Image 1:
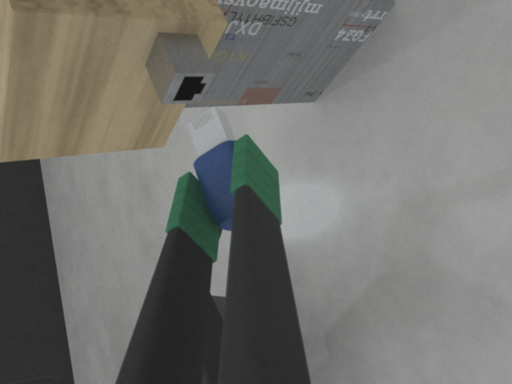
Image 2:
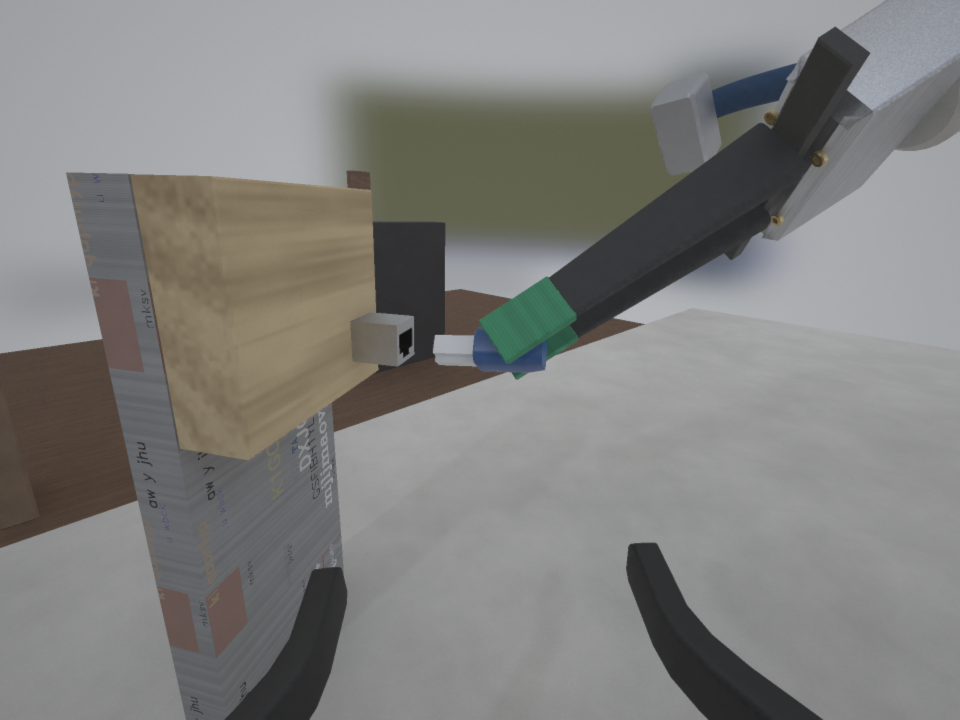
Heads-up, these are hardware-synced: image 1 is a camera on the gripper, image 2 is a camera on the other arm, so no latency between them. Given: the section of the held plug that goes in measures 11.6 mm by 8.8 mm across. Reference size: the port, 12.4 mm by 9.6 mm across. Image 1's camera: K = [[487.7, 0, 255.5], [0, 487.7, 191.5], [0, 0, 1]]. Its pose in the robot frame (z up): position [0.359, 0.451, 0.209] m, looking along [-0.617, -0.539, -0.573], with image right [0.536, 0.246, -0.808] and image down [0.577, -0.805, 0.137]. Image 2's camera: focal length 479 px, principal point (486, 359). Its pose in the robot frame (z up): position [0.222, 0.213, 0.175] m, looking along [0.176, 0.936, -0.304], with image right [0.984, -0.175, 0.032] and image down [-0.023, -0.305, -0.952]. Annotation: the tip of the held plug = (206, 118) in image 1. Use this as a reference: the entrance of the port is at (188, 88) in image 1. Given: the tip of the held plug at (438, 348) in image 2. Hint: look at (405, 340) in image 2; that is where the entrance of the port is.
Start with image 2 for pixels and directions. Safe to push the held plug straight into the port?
Not yet. Tilt the held plug's back end 4 degrees down in the image, pivoting on its tip. Twist it 32 degrees counterclockwise, as seen from its back end. Shift the held plug 1.7 mm up in the image and 0.5 mm closer to the camera. Then push it straight in.
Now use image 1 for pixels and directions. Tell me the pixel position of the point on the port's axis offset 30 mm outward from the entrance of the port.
(220, 162)
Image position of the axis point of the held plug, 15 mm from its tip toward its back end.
(219, 155)
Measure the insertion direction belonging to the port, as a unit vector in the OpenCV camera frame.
[-0.39, -0.85, 0.35]
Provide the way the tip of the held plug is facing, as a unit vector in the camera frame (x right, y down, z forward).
[-0.34, -0.86, 0.39]
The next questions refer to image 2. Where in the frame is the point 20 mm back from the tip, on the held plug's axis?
(492, 350)
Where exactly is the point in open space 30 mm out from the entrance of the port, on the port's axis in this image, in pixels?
(485, 348)
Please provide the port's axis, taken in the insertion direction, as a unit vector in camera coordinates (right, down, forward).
[-0.97, -0.10, 0.21]
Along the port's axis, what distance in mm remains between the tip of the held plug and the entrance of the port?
12.6 mm
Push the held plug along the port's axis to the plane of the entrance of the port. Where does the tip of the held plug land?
(406, 345)
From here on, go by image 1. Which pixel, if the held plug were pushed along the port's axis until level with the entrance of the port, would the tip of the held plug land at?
(192, 88)
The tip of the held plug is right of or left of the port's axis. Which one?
Right
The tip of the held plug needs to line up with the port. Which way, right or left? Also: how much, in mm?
1.4 mm left
